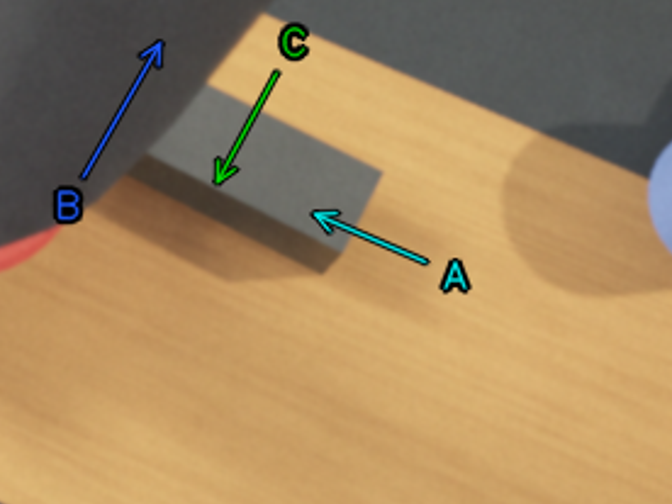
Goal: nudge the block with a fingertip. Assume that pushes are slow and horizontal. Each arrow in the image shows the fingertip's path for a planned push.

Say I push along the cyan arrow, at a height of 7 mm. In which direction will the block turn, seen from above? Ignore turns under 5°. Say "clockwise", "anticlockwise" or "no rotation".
no rotation
